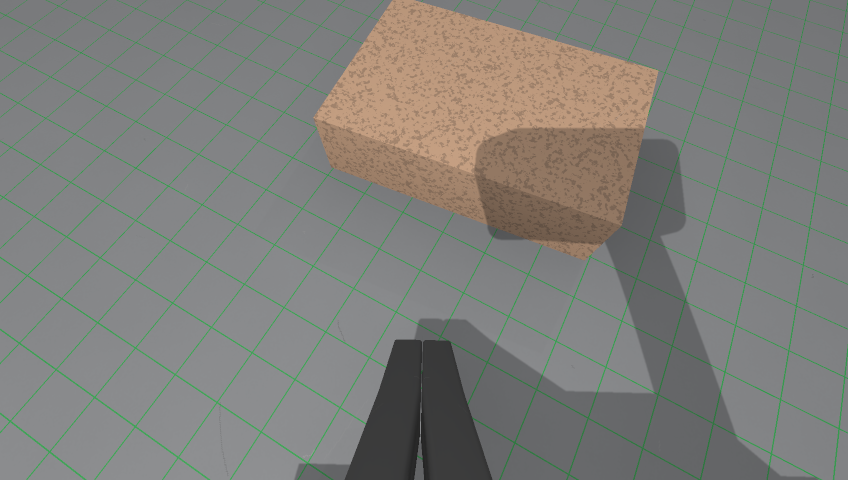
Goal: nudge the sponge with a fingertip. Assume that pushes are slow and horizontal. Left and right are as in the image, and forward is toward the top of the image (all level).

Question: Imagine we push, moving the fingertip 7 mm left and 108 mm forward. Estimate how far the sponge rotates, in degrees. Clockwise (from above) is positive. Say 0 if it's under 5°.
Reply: 39

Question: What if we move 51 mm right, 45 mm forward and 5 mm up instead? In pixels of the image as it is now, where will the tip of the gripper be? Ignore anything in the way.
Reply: (585, 212)

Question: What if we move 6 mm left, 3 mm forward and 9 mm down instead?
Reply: (403, 355)
